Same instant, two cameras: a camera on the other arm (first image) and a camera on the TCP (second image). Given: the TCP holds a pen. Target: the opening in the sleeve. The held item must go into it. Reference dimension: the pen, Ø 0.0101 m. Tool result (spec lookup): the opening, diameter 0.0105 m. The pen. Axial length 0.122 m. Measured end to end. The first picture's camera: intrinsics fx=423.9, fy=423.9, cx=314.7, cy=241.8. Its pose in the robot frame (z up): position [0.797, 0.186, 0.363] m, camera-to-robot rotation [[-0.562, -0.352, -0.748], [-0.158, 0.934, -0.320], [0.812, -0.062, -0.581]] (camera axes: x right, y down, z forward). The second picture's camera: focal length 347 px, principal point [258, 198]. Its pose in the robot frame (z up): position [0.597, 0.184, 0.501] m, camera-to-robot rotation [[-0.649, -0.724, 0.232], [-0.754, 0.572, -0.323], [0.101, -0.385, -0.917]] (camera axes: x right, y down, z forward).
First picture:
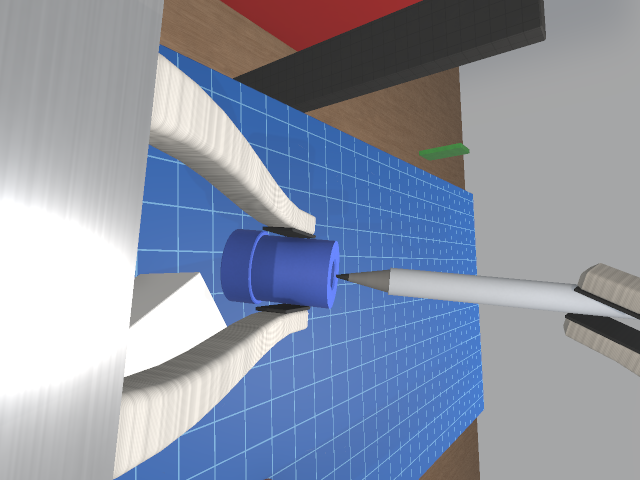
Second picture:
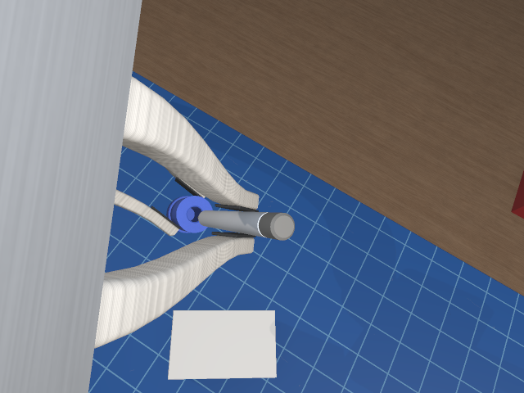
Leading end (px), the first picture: [335, 276]
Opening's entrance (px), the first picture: [333, 274]
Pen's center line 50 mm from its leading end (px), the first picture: [474, 289]
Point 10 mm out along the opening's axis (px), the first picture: [360, 277]
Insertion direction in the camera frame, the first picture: [-0.98, -0.08, 0.20]
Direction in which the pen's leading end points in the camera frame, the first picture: [-0.98, -0.08, 0.16]
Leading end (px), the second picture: [198, 217]
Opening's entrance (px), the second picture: [195, 214]
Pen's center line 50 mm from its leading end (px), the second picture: [221, 219]
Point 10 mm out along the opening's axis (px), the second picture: [198, 214]
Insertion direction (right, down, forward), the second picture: [-0.38, 0.05, 0.93]
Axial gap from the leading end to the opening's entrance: 0.5 mm
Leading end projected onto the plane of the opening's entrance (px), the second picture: [197, 217]
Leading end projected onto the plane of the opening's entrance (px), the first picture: [334, 275]
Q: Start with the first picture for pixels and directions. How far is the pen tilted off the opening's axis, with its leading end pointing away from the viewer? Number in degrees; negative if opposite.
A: -2.4
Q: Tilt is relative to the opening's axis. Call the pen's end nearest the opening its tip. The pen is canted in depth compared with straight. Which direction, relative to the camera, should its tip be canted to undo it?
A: Away from the camera
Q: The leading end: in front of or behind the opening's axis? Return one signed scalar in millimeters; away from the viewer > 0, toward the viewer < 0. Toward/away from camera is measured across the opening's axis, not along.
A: 2.9
